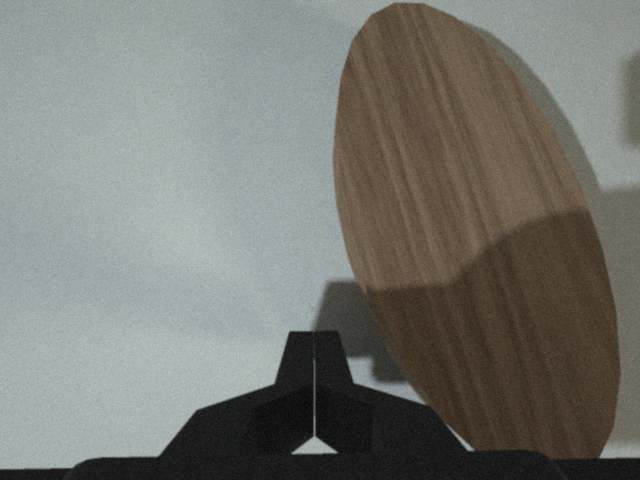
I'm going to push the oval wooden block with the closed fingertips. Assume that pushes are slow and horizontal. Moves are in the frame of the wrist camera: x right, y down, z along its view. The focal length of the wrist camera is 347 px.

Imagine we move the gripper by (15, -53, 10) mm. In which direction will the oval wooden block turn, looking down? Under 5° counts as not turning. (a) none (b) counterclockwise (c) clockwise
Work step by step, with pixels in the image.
The push goes from (313, 353) to (356, 194).
In the image, it goes mostly up.
The center of mass is at (453, 224).
The push's line passes left of the center of mass.
Pushing up, left of the center of mass, turns it clockwise.
Answer: c
